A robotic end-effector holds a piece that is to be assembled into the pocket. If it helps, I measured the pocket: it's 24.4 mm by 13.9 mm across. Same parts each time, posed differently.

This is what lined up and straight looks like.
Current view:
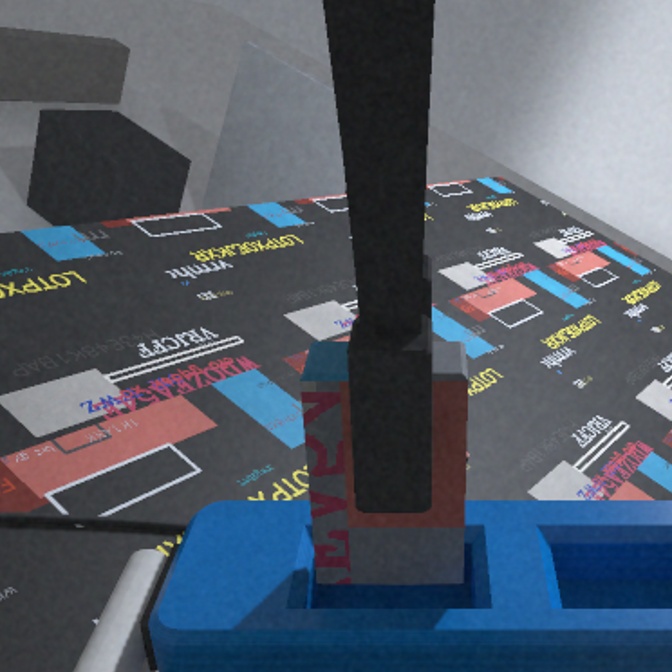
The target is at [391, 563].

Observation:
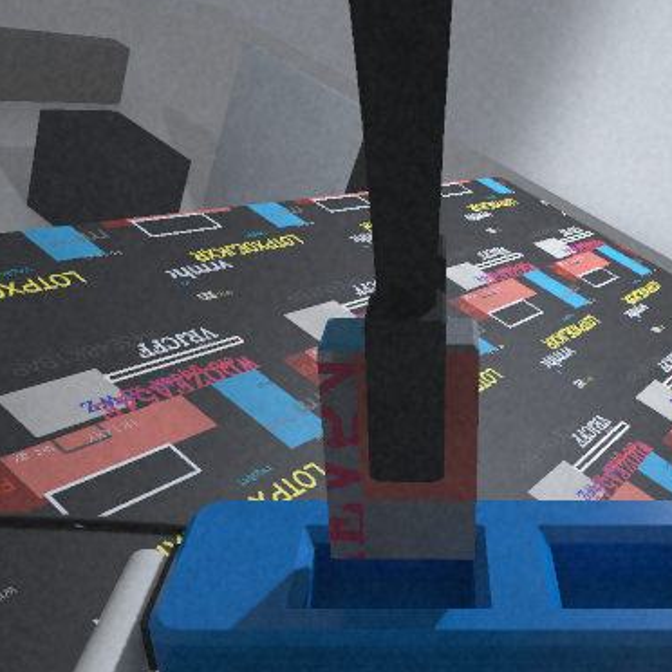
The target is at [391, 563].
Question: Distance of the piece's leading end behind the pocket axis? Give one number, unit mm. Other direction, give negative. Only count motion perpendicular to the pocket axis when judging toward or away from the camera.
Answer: 3.0

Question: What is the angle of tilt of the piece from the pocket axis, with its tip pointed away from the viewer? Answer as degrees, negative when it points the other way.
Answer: -2.0

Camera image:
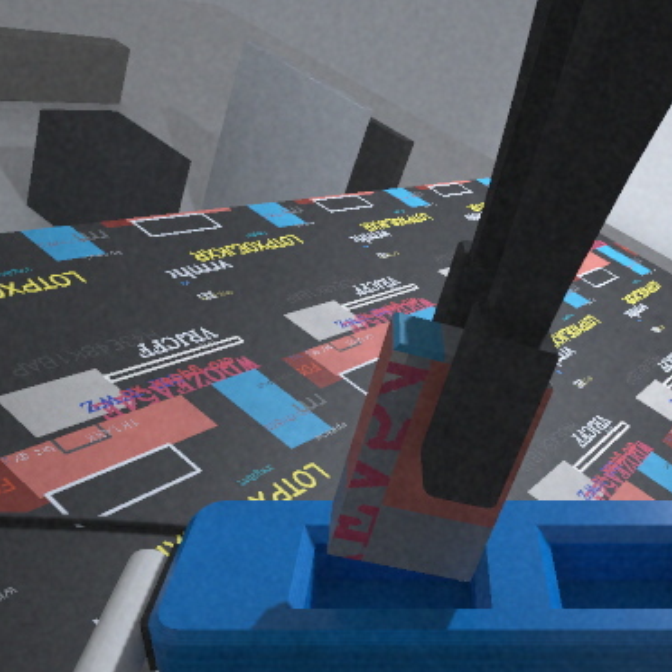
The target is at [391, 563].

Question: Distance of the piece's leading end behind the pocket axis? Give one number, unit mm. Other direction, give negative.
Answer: -0.3

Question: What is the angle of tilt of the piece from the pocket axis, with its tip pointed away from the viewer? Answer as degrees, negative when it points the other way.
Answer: 1.0

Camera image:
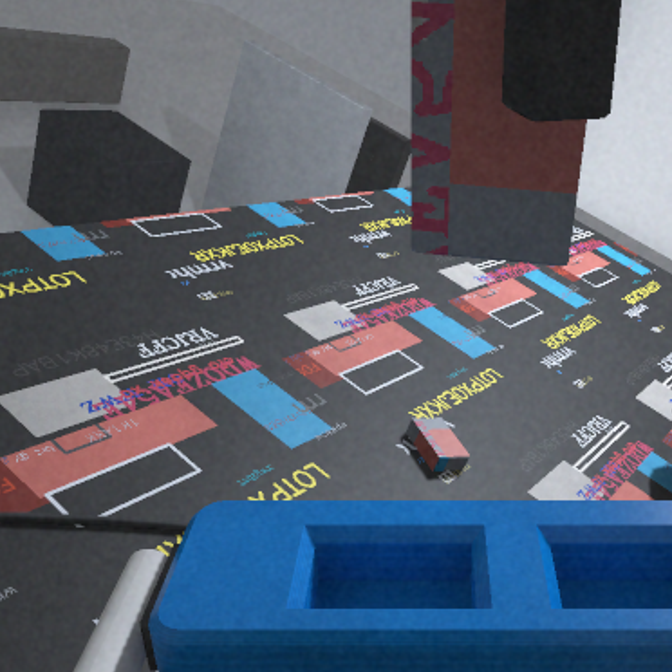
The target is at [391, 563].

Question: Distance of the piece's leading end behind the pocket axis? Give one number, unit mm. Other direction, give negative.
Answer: 13.6

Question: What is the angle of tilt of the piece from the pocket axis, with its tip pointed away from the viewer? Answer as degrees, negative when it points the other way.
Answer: 9.8

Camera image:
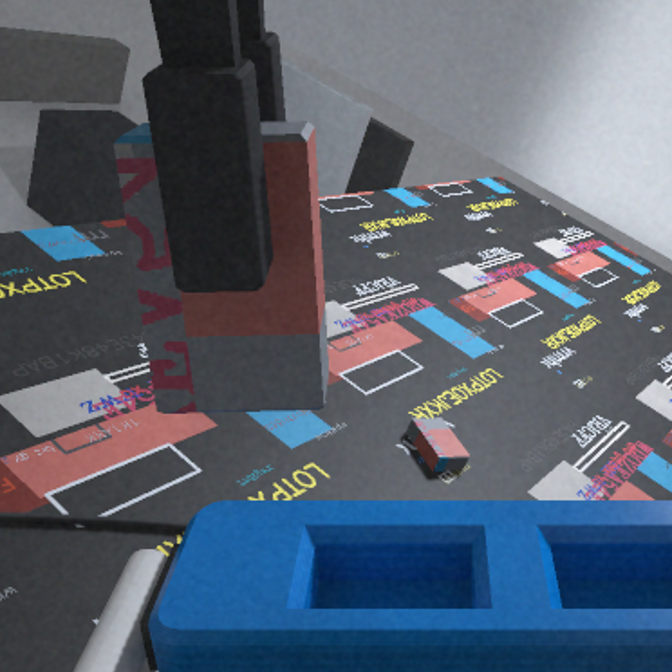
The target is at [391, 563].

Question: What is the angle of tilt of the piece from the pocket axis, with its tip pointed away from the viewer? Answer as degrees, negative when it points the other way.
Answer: -2.3

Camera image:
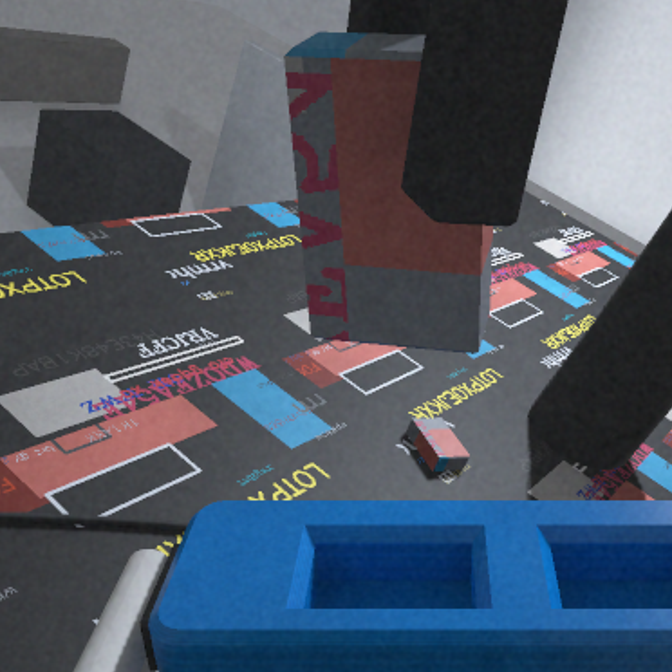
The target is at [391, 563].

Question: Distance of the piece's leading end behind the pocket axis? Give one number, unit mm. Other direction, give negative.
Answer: -0.1

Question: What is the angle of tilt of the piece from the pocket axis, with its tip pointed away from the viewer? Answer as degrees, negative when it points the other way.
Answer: 4.5

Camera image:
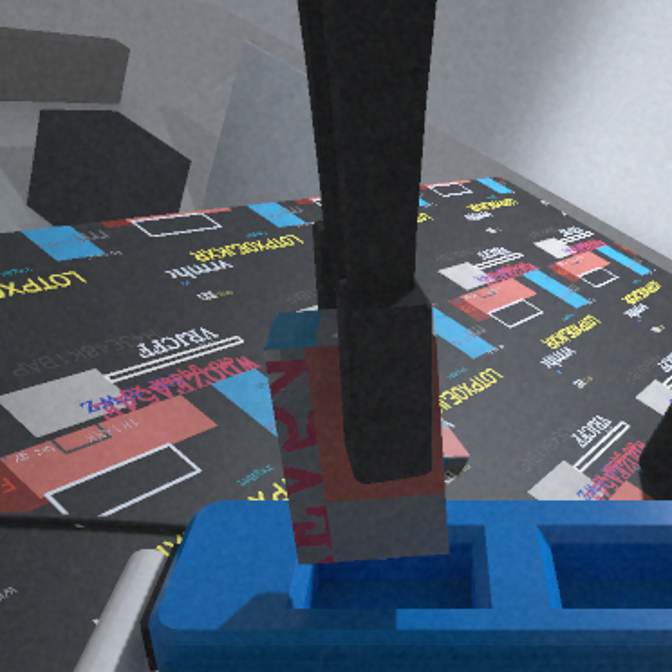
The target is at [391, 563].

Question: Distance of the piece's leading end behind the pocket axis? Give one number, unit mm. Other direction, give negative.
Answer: -0.7

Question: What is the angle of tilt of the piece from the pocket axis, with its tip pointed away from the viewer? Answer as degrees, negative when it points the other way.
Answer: -1.2

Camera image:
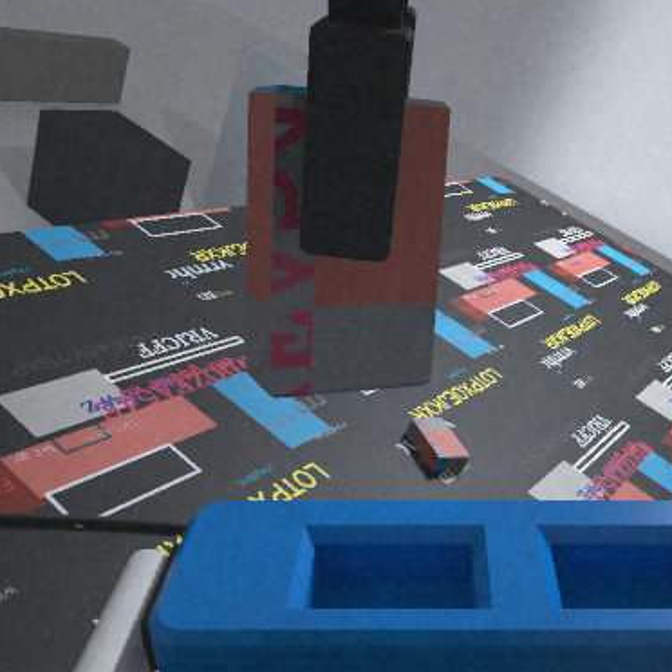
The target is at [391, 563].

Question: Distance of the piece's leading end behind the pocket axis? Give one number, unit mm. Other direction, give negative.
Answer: -3.4

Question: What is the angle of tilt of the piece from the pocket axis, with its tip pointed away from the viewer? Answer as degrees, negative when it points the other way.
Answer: -12.2
